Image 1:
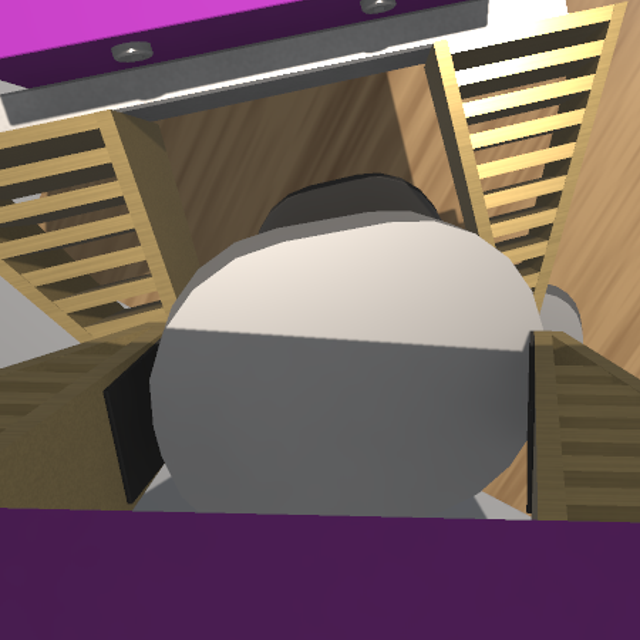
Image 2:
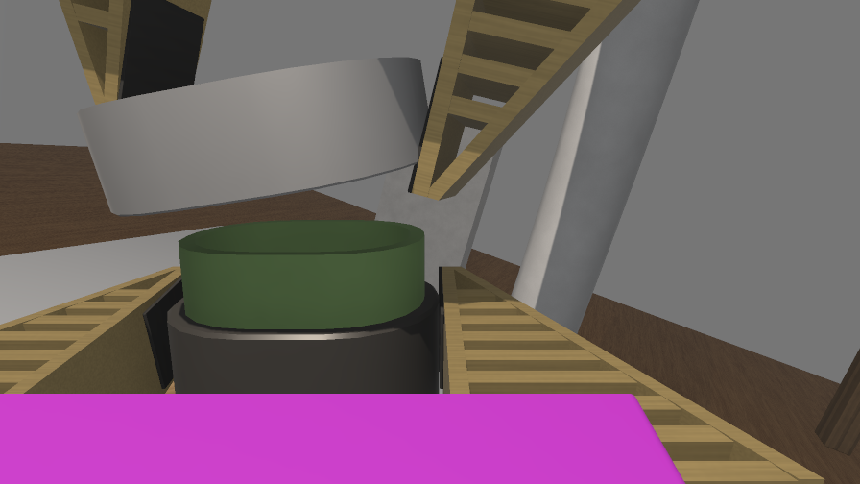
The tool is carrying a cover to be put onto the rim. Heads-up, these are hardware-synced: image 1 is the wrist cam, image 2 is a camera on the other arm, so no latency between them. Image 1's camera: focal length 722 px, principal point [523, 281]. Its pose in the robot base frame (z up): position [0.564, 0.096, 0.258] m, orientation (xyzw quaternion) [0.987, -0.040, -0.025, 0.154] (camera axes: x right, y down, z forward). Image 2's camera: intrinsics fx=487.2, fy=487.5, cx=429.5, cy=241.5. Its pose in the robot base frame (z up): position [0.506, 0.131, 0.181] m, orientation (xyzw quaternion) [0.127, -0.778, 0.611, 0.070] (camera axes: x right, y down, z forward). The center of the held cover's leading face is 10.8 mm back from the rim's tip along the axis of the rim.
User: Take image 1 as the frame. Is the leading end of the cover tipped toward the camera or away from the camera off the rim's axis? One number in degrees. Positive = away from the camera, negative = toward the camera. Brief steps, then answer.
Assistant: Leading end at [351, 356]
10 mm back along its center line: [363, 378]
If it were straight, that would be at [352, 387]
The difference has a component of 7.9 px toward the camera
At about 7.18 px/mm, that's 7.9 / 7.18 = 1.1 mm
Its back end leans asin(1.1 / 10) = 6° that way, so its leading end points away from the camera
Final answer: +6

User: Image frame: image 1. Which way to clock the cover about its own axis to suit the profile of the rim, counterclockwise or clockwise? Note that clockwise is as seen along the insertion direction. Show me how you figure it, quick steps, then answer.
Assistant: Across its leading end, its midline runs from [167, 401] to [508, 318]
Matched to the rim, that would run from [172, 416] to [506, 304]
So it's rolled about 5° clockwise
Final answer: counterclockwise

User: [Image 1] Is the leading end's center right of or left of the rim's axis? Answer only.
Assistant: left

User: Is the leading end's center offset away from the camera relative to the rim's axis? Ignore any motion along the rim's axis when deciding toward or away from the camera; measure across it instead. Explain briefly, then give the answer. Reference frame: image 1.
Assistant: Image 1: leading end at [351, 356], rim at [364, 388]
Image 2: leading end at [284, 178], rim at [308, 234]
Let g be the gap along the axis, d the offset away from image 1's camera, and s the offset to the right in image 1
s ≈ -1.6 mm
In image 1 it looks -4.5 mm out along the axis: 0.43 g + 0.9 d + 0.01 s = -4.5
In image 2 it looks 8.9 mm out along the axis: 0.98 g + 0.16 d + 0.08 s = 8.9
Solving: g = 10.9 mm, d = -10.2 mm
Final answer: no

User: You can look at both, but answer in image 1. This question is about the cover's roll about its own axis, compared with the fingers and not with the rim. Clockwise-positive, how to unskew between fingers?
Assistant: +9°

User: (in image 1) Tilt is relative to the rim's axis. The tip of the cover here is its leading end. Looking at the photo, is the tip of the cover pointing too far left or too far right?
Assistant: It's pointing too far left.

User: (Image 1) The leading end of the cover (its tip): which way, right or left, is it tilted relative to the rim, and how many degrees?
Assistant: Left, 8°
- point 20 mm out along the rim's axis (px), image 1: [368, 453]
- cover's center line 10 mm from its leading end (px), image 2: [268, 112]
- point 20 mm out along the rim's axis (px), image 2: [302, 120]
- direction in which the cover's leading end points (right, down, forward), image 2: [0.16, 0.95, 0.27]
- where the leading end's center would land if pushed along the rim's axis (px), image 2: [288, 245]
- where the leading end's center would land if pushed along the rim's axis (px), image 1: [350, 328]

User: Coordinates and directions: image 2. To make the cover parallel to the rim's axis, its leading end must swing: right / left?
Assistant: left
